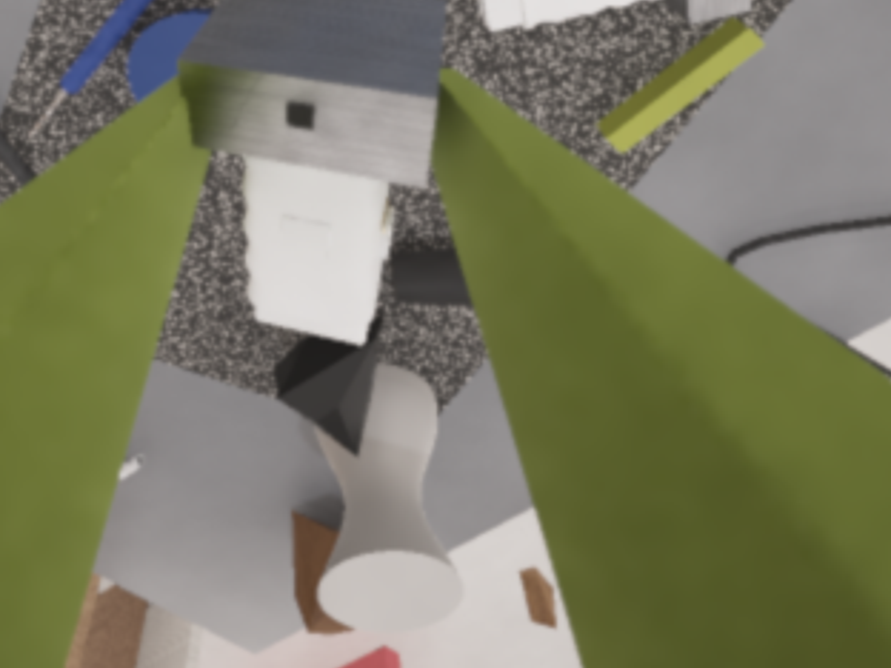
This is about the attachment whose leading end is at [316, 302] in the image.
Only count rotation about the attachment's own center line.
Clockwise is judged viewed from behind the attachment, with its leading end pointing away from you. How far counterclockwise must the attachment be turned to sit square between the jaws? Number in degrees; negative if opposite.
13

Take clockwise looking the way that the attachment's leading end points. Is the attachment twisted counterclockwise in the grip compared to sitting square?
No

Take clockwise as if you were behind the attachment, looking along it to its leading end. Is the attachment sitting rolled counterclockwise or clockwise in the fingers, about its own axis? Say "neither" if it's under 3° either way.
Clockwise
